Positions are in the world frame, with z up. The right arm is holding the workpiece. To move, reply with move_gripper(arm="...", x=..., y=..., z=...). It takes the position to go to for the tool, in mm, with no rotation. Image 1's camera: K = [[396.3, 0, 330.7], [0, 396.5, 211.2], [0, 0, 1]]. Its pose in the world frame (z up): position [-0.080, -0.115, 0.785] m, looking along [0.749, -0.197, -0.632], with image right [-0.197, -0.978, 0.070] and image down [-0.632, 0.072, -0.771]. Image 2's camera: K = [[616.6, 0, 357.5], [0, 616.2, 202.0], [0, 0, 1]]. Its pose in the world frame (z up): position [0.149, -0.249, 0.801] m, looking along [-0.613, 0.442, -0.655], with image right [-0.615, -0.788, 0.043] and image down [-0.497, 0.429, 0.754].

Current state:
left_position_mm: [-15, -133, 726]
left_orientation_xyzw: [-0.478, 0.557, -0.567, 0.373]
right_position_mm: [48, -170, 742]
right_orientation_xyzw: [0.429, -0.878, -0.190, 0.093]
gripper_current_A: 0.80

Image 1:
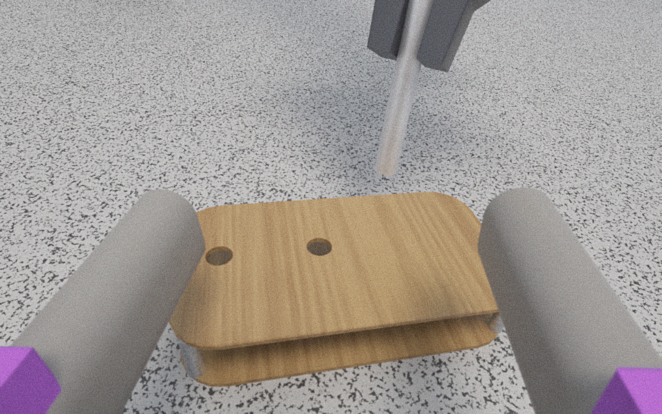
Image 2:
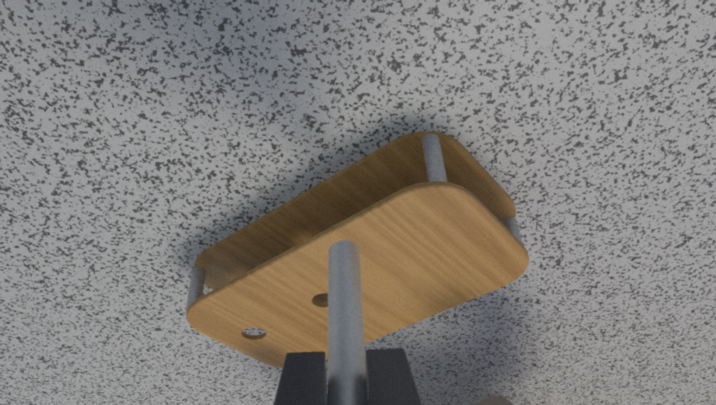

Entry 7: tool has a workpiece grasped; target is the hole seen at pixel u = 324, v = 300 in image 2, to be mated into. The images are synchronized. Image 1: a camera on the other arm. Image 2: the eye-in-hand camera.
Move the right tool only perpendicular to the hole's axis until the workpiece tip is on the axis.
move_gripper(arm="right", x=20, y=-140, z=742)
